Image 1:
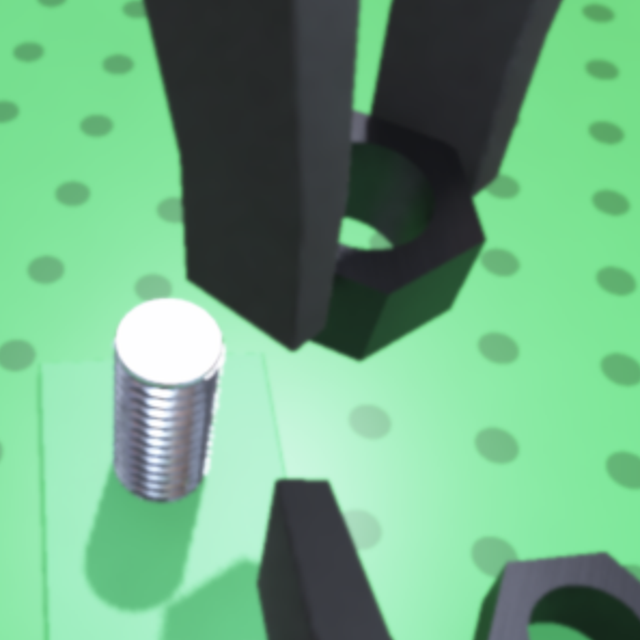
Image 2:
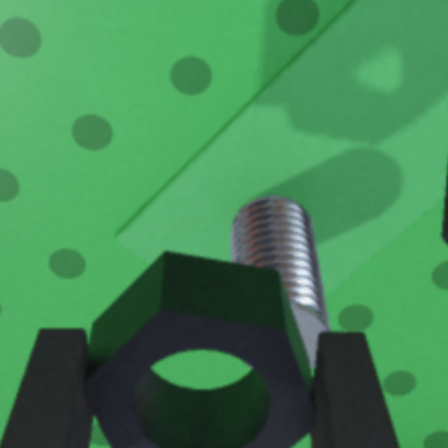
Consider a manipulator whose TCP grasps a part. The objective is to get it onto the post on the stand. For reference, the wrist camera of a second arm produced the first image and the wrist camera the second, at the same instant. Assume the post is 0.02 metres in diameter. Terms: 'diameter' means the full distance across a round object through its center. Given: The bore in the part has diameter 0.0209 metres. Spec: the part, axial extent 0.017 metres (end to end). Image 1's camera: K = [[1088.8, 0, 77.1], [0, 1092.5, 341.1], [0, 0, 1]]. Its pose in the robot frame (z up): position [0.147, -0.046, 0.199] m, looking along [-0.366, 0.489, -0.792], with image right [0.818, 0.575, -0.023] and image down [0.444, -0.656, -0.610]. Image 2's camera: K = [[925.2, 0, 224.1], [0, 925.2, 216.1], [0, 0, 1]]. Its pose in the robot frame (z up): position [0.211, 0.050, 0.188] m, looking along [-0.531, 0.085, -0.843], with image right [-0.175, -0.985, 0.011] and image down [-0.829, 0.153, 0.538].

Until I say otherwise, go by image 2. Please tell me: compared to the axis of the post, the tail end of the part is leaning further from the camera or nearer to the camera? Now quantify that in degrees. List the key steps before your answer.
If it were straight, the part would be seen about 40° from end-on
It's seen about 36° from end-on
Its tail end leans 40 - 36 = 4° nearer to the camera, so its leading end points further from the camera
=> Nearer, 4°
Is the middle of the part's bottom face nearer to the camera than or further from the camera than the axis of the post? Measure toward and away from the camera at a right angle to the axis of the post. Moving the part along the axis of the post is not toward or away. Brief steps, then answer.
Image 2: leading end at [202, 339], post at [282, 343]
Image 1: leading end at [336, 266], post at [168, 339]
Let g be the gap along the axis, d the offset away from image 2's camera, and s the offset to the right in image 2
s ≈ -14.6 mm
In image 2 it looks -1.8 mm out along the axis: 0.65 g + 0.76 d + 0.05 s = -1.8
In image 1 it looks 25.7 mm across the axis (right is positive): -0.81 d - 0.59 s = 25.7
Solving: g = 23.0 mm, d = -21.1 mm
=> Nearer
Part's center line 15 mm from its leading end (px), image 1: [359, 202]
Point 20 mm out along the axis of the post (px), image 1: [174, 264]
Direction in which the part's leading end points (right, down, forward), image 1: [-0.02, 0.57, 0.82]
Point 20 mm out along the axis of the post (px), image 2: [289, 415]
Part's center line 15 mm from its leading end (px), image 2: [201, 397]
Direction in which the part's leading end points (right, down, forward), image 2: [-0.01, -0.48, 0.88]
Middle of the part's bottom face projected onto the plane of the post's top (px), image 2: [203, 260]
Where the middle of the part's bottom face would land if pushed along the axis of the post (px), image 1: [315, 353]
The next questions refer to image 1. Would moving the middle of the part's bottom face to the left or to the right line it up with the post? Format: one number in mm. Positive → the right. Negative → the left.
-25.6
